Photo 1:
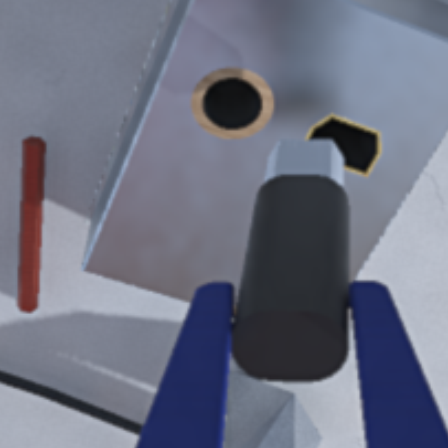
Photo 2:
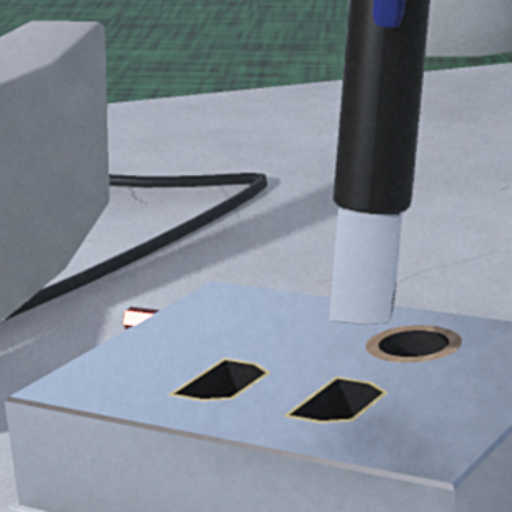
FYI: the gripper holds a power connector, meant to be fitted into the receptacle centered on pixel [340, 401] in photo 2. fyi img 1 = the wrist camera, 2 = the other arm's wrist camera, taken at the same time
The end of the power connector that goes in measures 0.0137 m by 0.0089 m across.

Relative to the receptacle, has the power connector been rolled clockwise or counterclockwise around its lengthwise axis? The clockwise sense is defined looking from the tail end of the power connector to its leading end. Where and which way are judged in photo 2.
counterclockwise

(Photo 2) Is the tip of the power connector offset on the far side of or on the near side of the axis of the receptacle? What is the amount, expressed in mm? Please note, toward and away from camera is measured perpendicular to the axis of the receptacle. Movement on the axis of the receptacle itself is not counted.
far side, 8 mm

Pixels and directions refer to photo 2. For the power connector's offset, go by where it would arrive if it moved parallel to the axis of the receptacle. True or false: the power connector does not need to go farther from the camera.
True

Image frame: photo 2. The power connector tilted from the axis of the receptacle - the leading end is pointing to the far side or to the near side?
near side

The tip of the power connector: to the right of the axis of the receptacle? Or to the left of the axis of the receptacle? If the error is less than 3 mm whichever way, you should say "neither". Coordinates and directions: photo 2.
right

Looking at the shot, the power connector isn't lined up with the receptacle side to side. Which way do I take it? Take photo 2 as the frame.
Left
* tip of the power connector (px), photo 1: (305,161)
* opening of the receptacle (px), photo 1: (344,144)
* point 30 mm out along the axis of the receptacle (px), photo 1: (359,237)
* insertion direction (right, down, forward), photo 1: [-0.02, -0.59, 0.81]
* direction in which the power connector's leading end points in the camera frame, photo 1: [0.07, -0.47, 0.88]
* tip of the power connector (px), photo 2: (362,311)
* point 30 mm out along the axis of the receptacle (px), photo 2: (325,209)
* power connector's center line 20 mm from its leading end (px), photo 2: (374,183)
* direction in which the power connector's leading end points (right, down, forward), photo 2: [-0.08, 0.98, 0.17]
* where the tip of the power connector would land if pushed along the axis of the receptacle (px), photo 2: (367,378)
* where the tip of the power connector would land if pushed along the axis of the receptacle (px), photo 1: (302,130)
